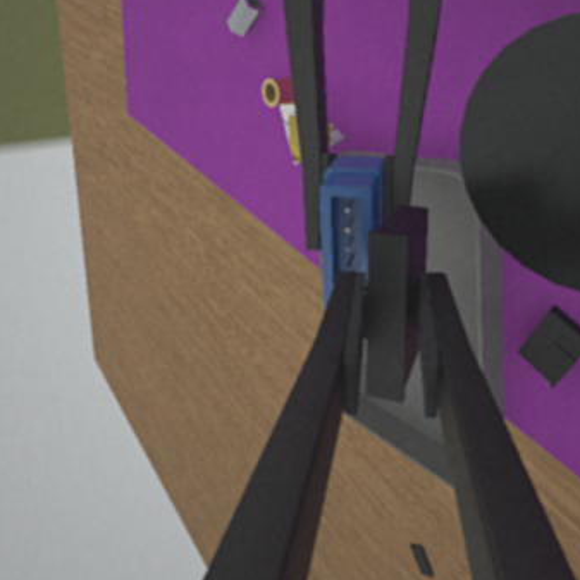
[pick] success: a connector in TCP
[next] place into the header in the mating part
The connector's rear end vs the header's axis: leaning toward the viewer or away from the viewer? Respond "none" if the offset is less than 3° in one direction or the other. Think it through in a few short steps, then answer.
Leading end at (411, 273)
20 mm back along its center line: (392, 307)
If it were straight, that would be at (407, 315)
The difference has a component of 2.6 px toward the viewer
At about 3.68 px/mm, that's 2.6 / 3.68 = 0.7 mm
Its rear end leans asin(0.7 / 20) = 2° that way, so its leading end points away from the viewer
=> none

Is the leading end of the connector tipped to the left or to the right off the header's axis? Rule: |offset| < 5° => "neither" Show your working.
Leading end at (411, 273)
20 mm back along its center line: (392, 307)
If it were straight, that would be at (407, 315)
The difference has a component of 16.7 px to the left
At about 4.27 px/mm, that's 16.7 / 4.27 = 3.9 mm
Its rear end leans asin(3.9 / 20) = 11° that way, so its leading end points to the right
=> Right
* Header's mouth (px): (346, 261)
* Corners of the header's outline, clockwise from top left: (329, 196), (361, 197), (362, 321), (333, 319)
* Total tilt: 11°
